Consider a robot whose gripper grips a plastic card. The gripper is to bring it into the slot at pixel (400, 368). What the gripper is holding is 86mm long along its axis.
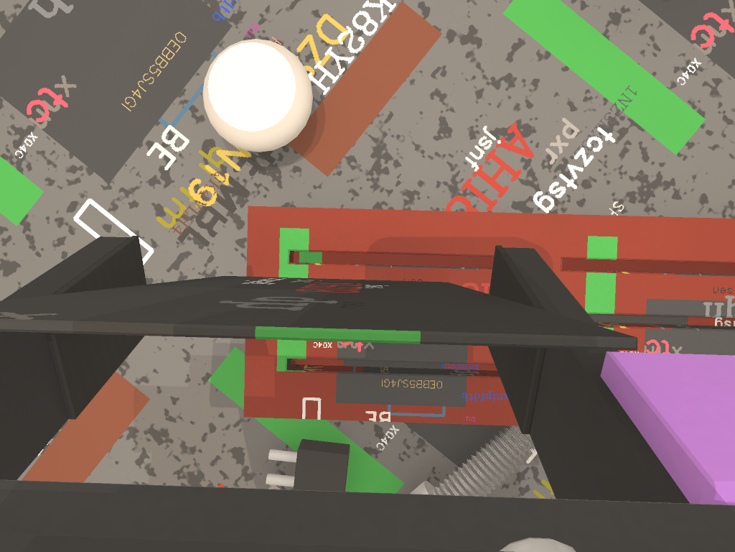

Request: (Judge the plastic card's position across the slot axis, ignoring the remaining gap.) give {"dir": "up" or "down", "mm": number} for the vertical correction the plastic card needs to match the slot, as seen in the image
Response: {"dir": "down", "mm": 21.5}
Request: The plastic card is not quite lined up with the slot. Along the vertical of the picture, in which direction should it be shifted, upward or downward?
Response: Downward
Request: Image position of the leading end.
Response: (335, 280)
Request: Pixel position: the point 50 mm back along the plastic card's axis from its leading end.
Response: (310, 295)
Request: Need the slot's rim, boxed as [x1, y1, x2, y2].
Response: [286, 358, 515, 377]
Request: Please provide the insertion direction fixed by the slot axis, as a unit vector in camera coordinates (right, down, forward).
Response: [0.02, -0.03, 1.00]
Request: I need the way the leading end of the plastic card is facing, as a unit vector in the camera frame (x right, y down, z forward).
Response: [0.02, -0.03, 1.00]
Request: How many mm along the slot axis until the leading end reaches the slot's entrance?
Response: Hard to tell from nearly end-on: about 0 to 5 mm. A look from the side would help.
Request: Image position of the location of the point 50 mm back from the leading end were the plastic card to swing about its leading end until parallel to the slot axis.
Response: (310, 295)
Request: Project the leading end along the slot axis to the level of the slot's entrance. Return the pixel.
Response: (335, 280)
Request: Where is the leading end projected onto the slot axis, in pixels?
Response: (400, 369)
